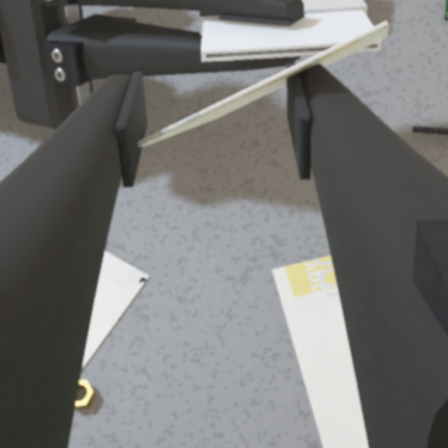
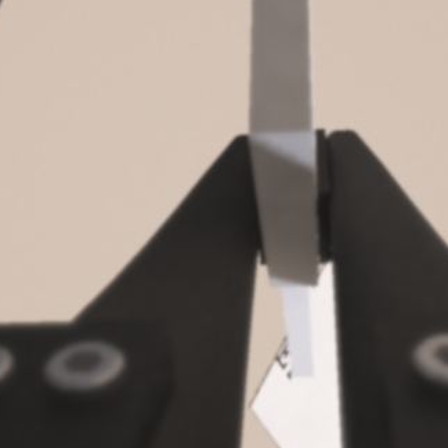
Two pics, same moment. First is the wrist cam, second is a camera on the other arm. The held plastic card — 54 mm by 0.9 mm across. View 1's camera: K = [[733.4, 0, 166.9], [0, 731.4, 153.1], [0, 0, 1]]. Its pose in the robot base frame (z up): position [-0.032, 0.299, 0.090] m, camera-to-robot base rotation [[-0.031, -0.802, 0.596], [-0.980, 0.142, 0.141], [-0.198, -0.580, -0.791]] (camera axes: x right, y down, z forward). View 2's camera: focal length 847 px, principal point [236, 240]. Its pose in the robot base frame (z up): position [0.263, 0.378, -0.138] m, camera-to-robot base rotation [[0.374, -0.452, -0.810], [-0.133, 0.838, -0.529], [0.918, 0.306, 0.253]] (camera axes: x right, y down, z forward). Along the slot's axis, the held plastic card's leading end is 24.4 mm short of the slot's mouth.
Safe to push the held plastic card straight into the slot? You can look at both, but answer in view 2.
No. Swing the held plastic card's back end 17.8° to the left and 12.7° away from the viewer, pivoting on its leading end. Roll it 24.9° clockwise, as seen from its back end. Then slide it straight in.
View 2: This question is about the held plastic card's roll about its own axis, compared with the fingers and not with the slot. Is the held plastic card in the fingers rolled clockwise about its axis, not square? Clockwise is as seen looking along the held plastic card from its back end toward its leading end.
no
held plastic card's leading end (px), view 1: [298, 77]
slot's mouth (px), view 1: [290, 51]
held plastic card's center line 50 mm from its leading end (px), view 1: [273, 84]
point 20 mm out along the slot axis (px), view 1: [296, 72]
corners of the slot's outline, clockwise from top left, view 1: [208, 54], [374, 44], [374, 48], [208, 57]
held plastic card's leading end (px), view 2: [304, 303]
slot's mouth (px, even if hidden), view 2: [300, 243]
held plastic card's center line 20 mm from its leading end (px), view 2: [334, 355]
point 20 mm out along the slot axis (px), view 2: [304, 293]
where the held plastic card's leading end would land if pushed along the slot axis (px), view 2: [299, 243]
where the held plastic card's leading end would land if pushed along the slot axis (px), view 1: [290, 51]
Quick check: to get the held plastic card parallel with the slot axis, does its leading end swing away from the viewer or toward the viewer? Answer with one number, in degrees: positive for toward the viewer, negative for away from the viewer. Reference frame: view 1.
20.8
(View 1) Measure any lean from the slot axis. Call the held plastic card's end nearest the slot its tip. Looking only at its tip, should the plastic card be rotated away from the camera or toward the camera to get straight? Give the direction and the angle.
Toward the camera, 20.8°
